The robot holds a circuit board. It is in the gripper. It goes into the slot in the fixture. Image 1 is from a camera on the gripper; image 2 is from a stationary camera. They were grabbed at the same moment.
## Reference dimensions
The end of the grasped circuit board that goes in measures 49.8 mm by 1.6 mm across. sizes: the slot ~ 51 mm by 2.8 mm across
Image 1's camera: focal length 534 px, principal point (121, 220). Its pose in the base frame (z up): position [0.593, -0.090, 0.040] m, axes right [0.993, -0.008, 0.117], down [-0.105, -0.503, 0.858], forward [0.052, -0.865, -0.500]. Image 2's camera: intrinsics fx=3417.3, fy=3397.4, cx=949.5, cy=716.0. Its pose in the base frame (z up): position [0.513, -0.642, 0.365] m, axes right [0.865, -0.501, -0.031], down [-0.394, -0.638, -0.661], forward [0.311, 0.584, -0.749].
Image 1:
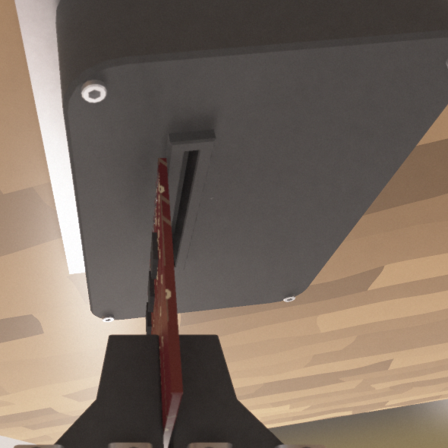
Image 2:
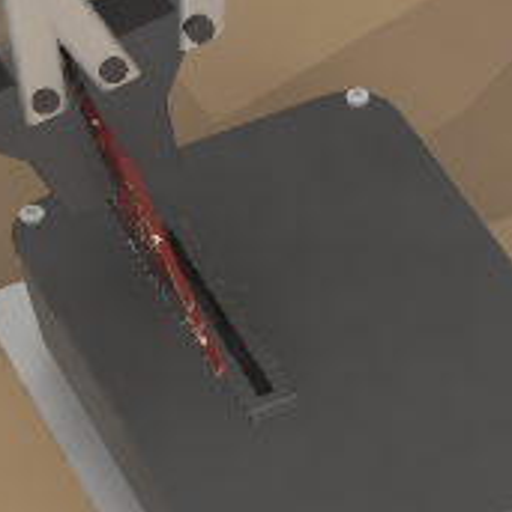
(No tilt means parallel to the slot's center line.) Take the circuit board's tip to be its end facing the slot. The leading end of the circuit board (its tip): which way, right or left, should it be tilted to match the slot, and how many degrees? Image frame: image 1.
Left, 5°

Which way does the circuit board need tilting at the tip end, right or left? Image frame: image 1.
Left

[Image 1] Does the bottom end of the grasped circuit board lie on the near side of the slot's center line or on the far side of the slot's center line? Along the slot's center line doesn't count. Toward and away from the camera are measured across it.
near side

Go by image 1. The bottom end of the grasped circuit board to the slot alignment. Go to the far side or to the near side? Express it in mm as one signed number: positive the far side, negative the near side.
+1.1

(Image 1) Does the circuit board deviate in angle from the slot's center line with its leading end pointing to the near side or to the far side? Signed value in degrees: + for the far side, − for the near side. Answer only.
+8

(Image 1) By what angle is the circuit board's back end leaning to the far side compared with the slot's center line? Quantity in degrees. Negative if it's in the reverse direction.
-8

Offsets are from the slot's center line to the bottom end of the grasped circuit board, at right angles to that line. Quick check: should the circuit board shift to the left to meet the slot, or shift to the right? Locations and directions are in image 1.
It should shift to the right.

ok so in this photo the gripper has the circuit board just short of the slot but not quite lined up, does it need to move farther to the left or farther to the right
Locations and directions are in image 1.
farther to the right
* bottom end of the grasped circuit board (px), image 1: (155, 234)
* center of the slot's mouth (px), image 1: (179, 219)
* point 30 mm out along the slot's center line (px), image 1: (204, 347)
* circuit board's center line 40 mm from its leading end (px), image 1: (164, 414)
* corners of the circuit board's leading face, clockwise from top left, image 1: (157, 159), (166, 159), (153, 288), (147, 288)
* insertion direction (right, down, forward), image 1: [-0.12, -0.86, 0.50]
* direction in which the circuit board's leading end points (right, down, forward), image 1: [0.00, -0.80, 0.60]
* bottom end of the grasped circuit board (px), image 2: (173, 303)
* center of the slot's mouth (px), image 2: (210, 305)
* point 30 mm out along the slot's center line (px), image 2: (174, 168)
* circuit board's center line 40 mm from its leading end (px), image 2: (85, 112)
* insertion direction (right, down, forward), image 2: [0.03, 0.66, 0.75]
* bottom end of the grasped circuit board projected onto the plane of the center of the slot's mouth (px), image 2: (177, 317)
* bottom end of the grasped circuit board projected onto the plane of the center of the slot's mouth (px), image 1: (153, 222)

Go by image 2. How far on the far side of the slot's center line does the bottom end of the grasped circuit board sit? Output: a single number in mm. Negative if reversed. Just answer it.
-1.1
